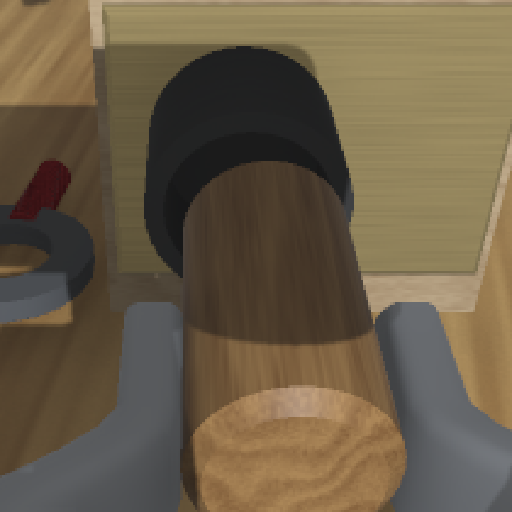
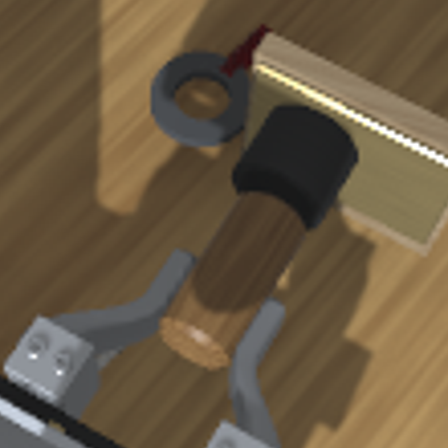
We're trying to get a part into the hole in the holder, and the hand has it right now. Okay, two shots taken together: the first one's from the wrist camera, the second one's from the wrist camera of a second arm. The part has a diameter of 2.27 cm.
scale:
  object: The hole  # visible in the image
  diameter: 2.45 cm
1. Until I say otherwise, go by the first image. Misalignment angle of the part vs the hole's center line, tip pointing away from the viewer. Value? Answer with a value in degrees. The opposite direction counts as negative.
0.0
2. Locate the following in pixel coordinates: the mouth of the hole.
(248, 211)
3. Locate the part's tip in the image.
(263, 227)
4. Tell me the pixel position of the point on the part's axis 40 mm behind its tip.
(287, 425)
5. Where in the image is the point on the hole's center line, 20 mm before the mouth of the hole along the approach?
(256, 291)
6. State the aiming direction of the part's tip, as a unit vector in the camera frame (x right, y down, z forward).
[0.00, -0.65, 0.76]
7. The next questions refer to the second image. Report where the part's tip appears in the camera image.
(274, 213)
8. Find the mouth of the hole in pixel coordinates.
(276, 198)
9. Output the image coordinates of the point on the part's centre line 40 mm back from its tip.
(205, 323)
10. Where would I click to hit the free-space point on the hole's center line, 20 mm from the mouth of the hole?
(242, 251)
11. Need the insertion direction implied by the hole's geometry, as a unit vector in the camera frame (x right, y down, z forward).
[0.50, -0.80, 0.34]
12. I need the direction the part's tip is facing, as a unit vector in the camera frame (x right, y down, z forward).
[0.50, -0.80, 0.34]
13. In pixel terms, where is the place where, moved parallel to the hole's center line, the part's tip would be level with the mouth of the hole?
(281, 201)
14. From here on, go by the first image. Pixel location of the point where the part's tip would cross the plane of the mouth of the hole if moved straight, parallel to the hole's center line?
(261, 211)
